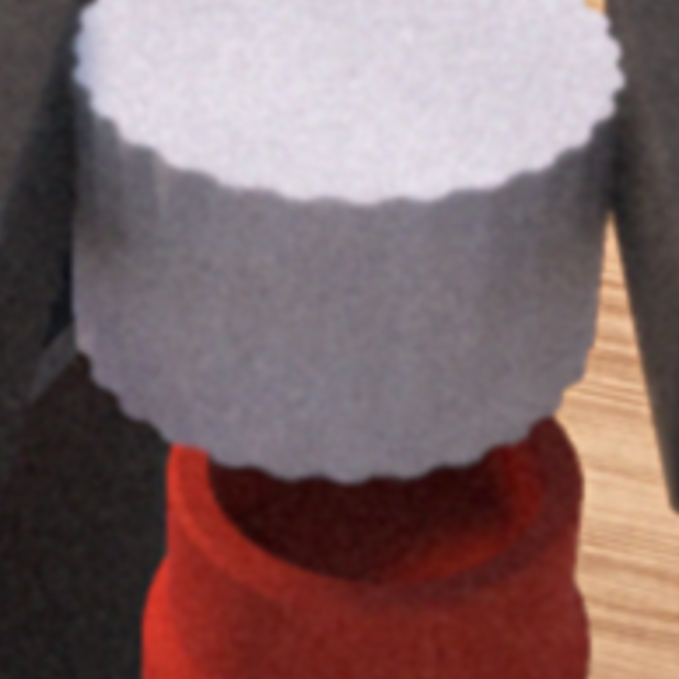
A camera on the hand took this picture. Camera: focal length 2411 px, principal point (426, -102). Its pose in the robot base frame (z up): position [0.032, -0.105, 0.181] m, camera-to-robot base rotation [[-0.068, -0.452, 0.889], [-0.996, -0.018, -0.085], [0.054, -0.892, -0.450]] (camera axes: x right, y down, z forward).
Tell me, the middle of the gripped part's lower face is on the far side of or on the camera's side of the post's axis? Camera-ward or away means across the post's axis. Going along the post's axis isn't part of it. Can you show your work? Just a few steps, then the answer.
Lower end at (336, 307), post at (377, 463)
Gap along the axis ≈ 10.9 mm
Pushed straight on, it lands at (330, 443)
Its miss has a component of 18.4 px away from the camera
Scale that way ≈ 10.09 px/mm
Offset = 18.4 / 10.09 = 1.8 mm
Final answer: far side
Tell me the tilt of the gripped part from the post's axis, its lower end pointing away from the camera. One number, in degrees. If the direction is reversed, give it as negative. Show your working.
Lower end at (336, 307)
10 mm back along its center line: (342, 175)
If it were straight, that would be at (342, 174)
The difference has a component of 0.1 px towards the camera
At about 9.0 px/mm, that's 0.1 / 9.0 = 0.0 mm
Its rear end leans asin(0.0 / 10) = 0° that way
Final answer: 0
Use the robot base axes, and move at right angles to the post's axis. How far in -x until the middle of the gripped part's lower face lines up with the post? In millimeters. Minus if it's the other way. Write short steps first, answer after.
Move right ≈ 3.1 mm, along [-0.07, -1.00, 0.00]
Move away from the camera ≈ -1.8 mm, along [1.00, -0.07, 0.00]
x: 3.1 × -0.07 + -1.8 × 1.0 = -2.0 mm
Final answer: +2.0
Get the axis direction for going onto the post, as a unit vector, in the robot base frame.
[0.00, 0.00, -1.00]
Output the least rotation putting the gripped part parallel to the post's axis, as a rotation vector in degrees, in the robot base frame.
[0, 0, 0]
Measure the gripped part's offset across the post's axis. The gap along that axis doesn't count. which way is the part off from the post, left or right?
left
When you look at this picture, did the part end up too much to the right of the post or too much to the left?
left
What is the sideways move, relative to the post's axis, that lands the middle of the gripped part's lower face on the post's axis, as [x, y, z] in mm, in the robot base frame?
[-2.1, -3.0, 0.0]
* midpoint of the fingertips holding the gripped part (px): (350, 49)
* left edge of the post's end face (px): (178, 454)
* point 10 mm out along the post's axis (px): (384, 338)
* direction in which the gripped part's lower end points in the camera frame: [-0.06, 0.89, 0.45]
